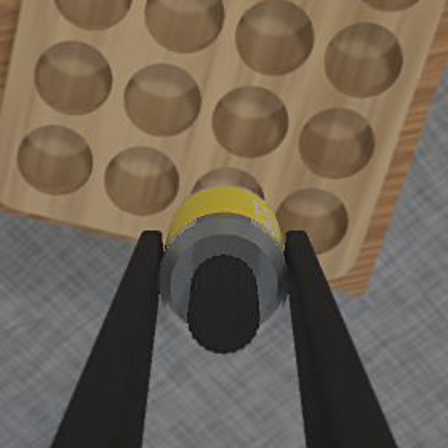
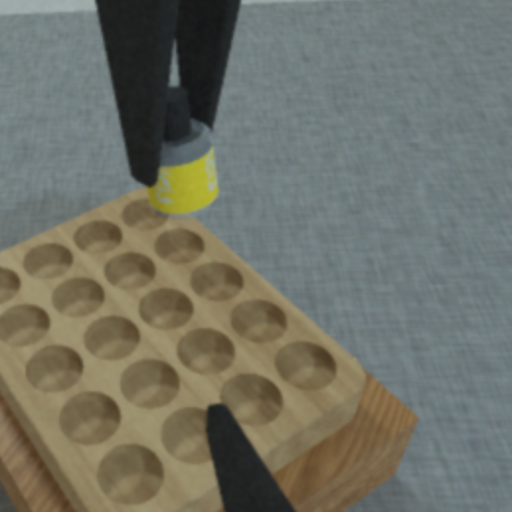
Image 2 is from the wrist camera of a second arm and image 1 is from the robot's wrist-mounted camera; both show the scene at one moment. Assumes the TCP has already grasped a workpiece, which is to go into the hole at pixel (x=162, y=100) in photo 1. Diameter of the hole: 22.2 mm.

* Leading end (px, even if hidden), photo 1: (224, 235)
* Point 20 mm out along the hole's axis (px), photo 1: (156, 126)
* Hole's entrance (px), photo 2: (149, 383)
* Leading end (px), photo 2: (184, 203)
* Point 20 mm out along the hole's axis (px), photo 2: (148, 349)
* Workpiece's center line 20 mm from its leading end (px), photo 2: (175, 147)
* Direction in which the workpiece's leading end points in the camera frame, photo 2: [0.21, 0.79, 0.58]
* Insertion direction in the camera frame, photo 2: [0.07, 0.73, 0.68]
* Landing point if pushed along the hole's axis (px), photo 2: (181, 354)
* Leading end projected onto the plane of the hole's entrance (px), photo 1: (224, 103)
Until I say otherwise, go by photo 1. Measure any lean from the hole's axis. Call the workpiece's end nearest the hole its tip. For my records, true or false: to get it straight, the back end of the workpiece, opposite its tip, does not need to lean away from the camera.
False
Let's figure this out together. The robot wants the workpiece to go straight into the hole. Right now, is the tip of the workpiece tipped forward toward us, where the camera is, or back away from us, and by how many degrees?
Back away from us, 10 degrees.
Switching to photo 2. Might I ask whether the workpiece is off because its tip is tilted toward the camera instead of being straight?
Yes
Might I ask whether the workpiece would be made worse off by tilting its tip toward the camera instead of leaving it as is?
Yes
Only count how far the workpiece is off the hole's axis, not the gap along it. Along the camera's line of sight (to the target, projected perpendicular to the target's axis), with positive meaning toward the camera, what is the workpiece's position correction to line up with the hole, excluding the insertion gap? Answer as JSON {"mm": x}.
{"mm": 13.1}
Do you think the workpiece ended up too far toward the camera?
No
